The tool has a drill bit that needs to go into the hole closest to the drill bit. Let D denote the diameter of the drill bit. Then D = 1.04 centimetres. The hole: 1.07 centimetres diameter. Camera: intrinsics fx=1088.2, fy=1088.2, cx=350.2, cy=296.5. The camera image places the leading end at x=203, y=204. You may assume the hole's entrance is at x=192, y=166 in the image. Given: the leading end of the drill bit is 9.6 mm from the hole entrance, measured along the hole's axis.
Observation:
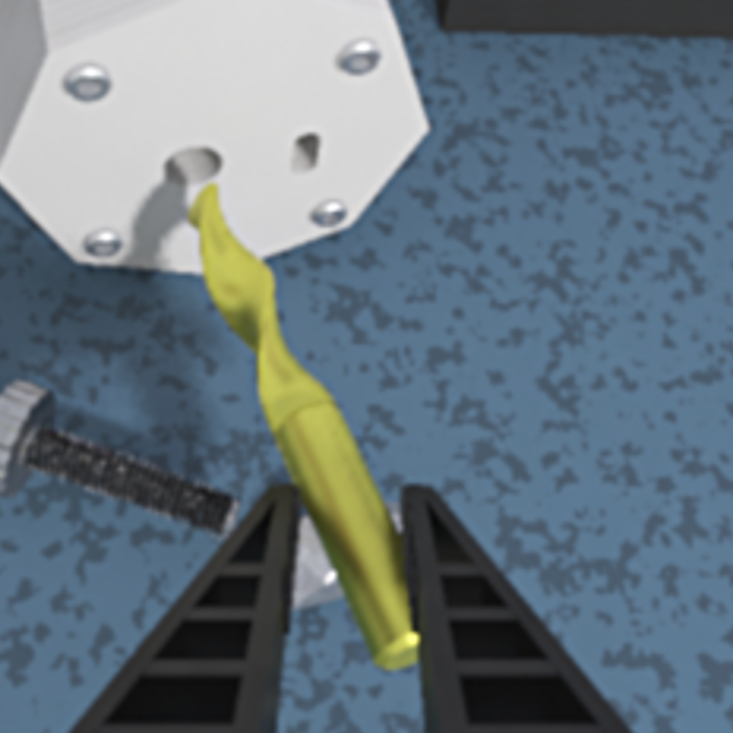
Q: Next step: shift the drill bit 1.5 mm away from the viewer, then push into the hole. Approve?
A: No. Swing the drill bit's rear end 9° to the left and 4° away from the viewer, pivoting on its leading end. Then make that move, and guide it straight in.
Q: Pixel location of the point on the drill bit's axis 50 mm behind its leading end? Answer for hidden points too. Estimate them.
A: x=318, y=449
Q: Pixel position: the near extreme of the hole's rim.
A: x=188, y=147
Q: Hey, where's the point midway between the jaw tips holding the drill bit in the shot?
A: x=350, y=500
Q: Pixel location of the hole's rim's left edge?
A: x=162, y=173
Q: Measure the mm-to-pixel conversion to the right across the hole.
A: 5.8
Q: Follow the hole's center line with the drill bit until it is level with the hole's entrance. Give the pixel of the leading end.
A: x=193, y=161
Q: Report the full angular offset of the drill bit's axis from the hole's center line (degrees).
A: 10°
